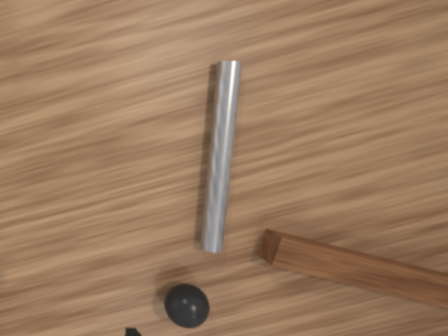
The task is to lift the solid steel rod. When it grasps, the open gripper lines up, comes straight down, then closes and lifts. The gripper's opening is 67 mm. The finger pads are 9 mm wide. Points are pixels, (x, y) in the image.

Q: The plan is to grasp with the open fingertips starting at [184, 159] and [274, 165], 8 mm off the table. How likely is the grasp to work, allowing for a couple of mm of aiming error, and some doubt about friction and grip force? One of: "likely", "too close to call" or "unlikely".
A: likely
